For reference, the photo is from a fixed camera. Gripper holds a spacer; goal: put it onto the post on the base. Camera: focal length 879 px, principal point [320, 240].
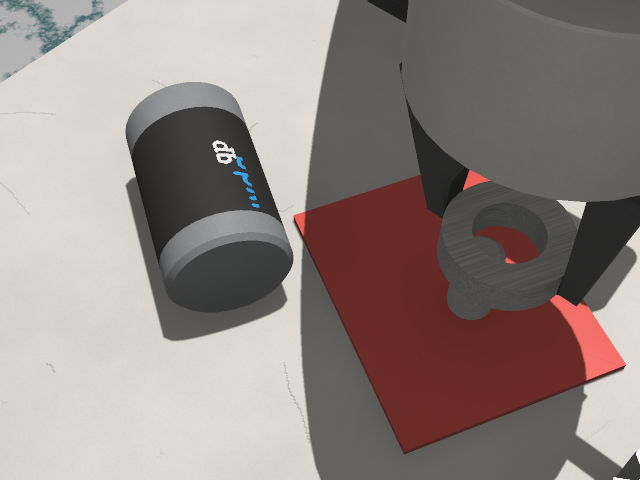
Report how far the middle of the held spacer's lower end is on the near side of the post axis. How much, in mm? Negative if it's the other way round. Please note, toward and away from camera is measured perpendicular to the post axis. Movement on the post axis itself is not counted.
0.3
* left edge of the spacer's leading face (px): [439, 237]
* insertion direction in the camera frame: [0.00, 0.57, 0.82]
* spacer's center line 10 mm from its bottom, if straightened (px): [507, 238]
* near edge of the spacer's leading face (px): [488, 307]
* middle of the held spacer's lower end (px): [502, 255]
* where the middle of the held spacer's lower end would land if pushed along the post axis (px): [501, 258]
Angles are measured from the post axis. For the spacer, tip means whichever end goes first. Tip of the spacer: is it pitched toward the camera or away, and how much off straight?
Toward, 2°
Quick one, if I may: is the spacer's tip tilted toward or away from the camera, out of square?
Toward
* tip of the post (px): [482, 252]
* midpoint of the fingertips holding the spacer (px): [505, 249]
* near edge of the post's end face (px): [477, 267]
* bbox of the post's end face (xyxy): [463, 237, 500, 267]
